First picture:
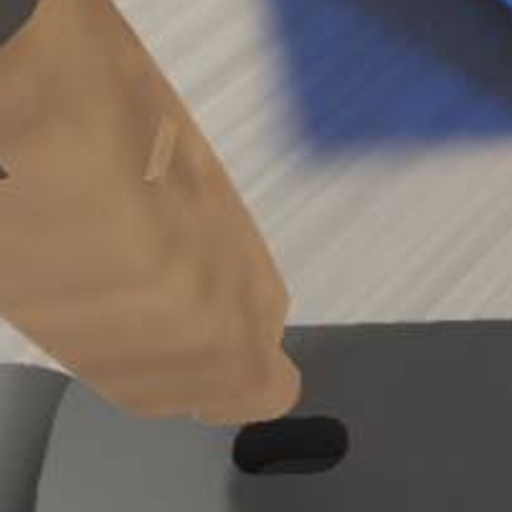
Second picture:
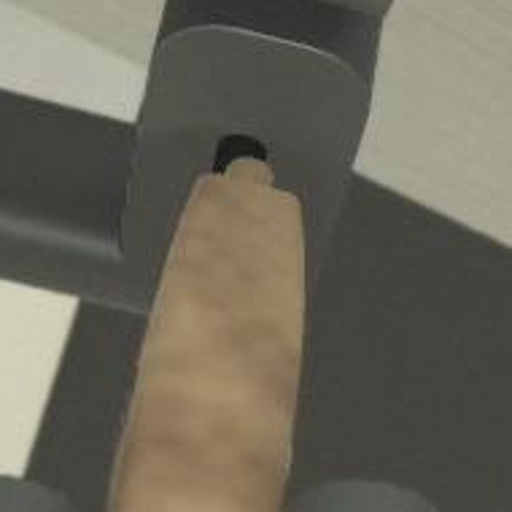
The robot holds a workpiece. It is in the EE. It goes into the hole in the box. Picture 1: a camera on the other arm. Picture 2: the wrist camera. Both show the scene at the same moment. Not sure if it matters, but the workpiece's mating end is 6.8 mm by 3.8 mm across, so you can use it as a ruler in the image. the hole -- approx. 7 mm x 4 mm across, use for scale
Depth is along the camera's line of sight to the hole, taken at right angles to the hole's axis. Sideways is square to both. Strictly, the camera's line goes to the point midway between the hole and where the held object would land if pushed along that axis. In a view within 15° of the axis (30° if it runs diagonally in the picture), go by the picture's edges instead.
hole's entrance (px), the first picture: (290, 445)
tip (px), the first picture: (249, 397)
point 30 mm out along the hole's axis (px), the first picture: (150, 115)
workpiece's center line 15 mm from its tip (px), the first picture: (120, 245)
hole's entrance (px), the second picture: (238, 163)
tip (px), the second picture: (244, 189)
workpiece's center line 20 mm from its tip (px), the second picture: (219, 347)
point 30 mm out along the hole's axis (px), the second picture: (178, 459)
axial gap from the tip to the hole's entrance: 4.2 mm
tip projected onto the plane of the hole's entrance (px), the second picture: (252, 152)
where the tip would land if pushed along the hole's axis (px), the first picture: (265, 434)

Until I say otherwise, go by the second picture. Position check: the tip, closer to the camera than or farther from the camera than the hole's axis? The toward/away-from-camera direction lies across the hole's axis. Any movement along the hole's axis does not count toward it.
closer

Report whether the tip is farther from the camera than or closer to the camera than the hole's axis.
closer

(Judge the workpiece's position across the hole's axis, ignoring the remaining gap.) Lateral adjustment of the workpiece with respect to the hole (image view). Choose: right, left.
Left

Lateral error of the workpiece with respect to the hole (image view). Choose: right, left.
Right

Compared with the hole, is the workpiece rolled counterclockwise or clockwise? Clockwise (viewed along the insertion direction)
clockwise

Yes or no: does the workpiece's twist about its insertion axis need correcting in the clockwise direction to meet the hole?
No

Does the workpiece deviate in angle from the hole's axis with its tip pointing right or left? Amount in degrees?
1.1 degrees left

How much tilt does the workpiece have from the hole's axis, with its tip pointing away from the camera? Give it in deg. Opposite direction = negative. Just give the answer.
12.8

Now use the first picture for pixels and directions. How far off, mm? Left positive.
1.1 mm

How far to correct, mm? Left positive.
-1.1 mm
